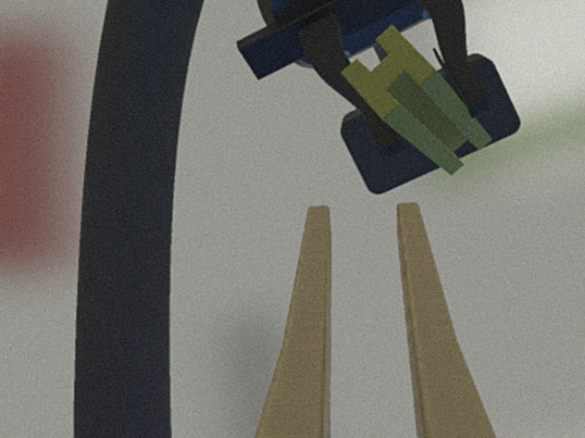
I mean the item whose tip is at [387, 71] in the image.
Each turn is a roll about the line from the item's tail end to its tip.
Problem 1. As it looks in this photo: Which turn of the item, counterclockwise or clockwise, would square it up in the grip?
clockwise

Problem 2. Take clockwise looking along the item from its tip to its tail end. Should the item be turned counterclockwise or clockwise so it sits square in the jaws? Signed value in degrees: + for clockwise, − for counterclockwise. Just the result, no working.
15

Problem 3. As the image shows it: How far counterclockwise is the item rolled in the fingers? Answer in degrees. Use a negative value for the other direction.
15
